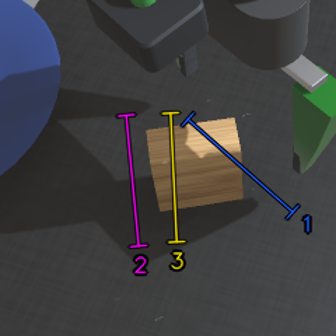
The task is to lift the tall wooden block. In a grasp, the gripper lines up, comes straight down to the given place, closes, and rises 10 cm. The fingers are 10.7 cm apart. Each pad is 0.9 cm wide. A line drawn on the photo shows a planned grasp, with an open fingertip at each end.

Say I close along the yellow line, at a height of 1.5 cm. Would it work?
Yes.
